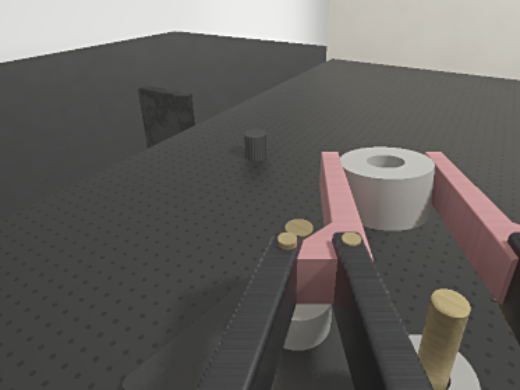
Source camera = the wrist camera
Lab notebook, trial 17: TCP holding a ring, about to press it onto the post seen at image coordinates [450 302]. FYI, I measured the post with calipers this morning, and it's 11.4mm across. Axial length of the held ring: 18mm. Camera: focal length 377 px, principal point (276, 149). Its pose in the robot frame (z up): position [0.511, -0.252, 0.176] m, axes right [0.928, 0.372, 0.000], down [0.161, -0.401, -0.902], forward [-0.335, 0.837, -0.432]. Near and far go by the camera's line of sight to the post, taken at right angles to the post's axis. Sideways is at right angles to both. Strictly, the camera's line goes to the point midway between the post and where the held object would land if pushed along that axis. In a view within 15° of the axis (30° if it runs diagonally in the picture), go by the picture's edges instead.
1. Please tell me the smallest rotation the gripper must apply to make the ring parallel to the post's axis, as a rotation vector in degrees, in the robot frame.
[6, 5, 0]
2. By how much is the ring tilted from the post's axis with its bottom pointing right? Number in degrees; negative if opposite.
+6
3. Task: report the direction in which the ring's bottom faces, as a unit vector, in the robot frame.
[0.09, -0.10, -0.99]
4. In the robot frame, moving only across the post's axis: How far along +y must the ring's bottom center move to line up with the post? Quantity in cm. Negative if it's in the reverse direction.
-2.1
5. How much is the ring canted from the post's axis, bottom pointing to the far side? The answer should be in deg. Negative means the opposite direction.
-5
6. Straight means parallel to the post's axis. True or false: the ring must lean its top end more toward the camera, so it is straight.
True
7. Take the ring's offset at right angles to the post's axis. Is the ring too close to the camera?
No.
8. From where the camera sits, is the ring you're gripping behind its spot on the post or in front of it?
Behind
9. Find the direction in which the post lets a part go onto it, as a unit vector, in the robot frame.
[0.00, 0.00, -1.00]
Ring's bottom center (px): (383, 208)
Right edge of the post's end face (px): (470, 309)
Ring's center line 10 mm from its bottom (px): (384, 183)
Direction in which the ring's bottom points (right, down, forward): [0.05, 0.95, 0.31]
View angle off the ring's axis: 63°
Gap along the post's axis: 1.6 cm
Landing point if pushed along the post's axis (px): (378, 243)
